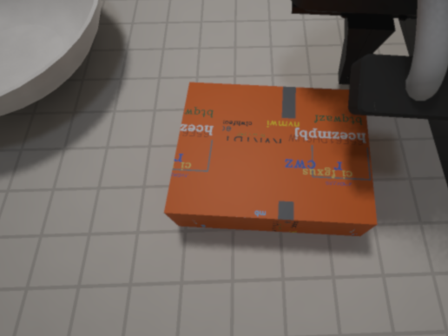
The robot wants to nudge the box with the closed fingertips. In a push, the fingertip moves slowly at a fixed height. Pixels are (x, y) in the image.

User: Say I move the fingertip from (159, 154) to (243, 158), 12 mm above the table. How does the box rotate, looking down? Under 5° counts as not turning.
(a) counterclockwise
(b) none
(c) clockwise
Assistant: b
